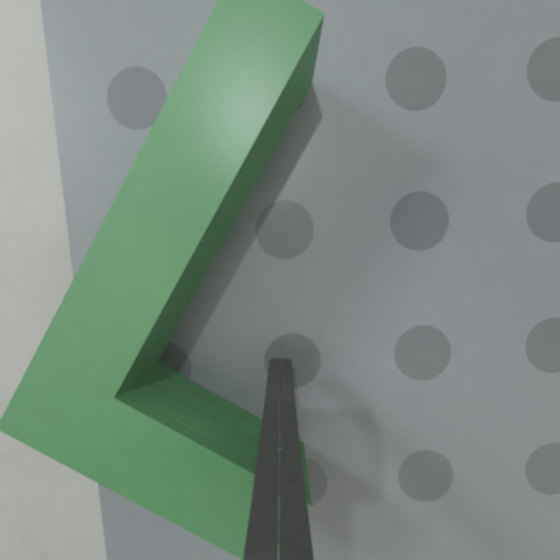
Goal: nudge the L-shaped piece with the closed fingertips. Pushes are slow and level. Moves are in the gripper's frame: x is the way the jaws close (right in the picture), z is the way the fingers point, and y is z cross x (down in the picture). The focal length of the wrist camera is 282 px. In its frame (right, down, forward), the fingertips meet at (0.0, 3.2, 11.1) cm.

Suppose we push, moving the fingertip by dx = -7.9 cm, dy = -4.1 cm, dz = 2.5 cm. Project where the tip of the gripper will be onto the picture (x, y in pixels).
(73, 237)

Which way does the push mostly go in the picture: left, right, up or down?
left

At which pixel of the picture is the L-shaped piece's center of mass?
(182, 308)

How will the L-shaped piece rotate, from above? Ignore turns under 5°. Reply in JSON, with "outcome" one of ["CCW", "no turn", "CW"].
{"outcome": "no turn"}
